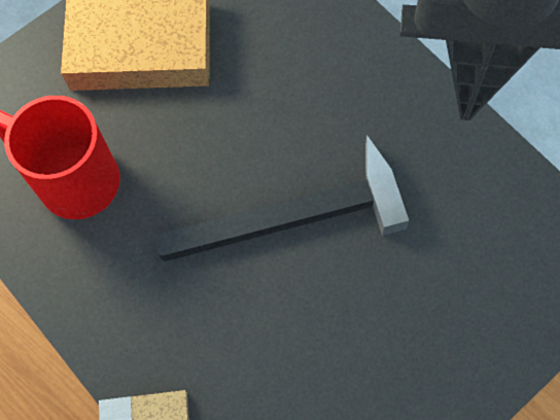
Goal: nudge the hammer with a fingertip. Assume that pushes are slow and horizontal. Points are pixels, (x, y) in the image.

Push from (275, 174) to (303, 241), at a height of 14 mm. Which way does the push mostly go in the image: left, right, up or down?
down

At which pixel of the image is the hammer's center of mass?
(368, 195)

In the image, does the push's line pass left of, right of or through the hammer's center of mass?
Left of it

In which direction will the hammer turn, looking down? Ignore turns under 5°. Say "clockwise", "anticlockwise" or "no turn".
anticlockwise
